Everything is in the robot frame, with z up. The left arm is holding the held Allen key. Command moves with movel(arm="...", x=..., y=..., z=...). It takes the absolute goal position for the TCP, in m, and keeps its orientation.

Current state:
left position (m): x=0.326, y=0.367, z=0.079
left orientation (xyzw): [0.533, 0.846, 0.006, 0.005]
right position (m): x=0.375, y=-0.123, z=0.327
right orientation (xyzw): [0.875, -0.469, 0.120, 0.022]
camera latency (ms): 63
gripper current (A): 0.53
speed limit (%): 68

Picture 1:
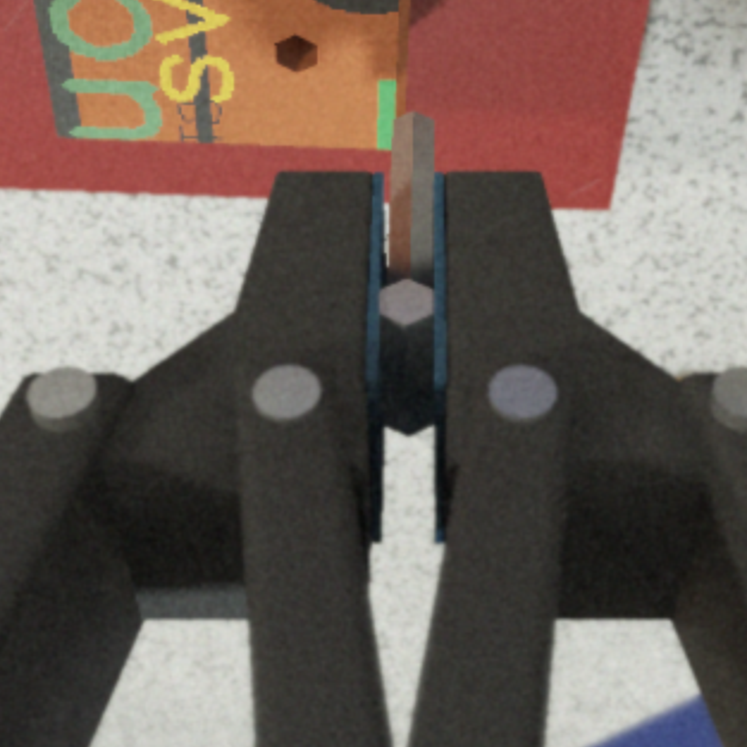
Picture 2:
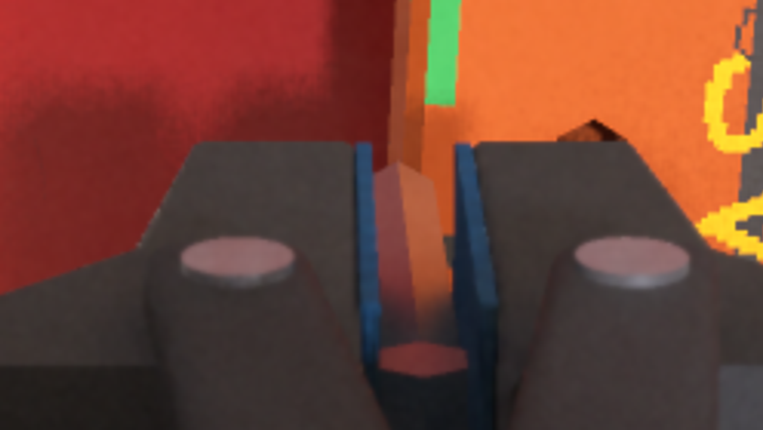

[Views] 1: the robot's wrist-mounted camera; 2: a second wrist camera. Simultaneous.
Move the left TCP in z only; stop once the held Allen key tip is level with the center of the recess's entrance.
movel(arm="left", x=0.326, y=0.367, z=0.068)
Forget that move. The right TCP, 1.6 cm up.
movel(arm="right", x=0.375, y=-0.123, z=0.343)
